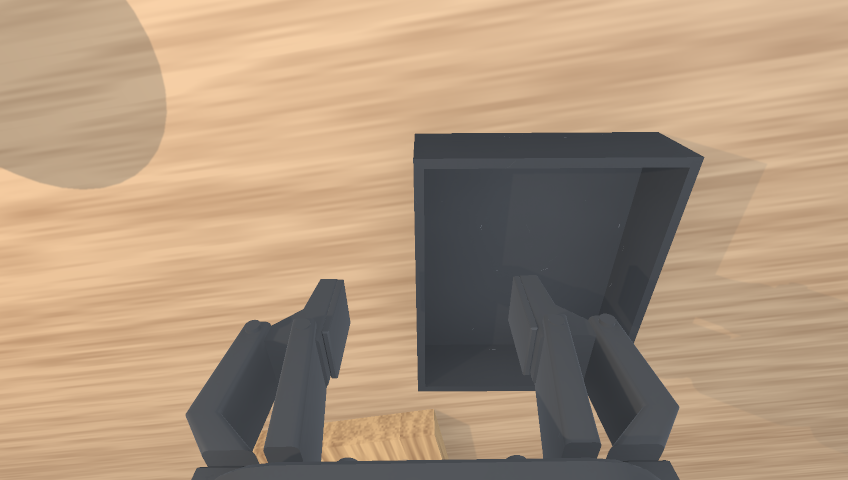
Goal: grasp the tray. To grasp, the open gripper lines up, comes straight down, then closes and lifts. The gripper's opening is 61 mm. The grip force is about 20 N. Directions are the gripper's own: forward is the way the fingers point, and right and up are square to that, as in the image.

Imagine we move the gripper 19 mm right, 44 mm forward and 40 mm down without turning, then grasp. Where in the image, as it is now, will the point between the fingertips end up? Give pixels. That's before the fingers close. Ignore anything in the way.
[464, 304]

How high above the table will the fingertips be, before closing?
16 mm

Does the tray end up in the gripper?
Yes.
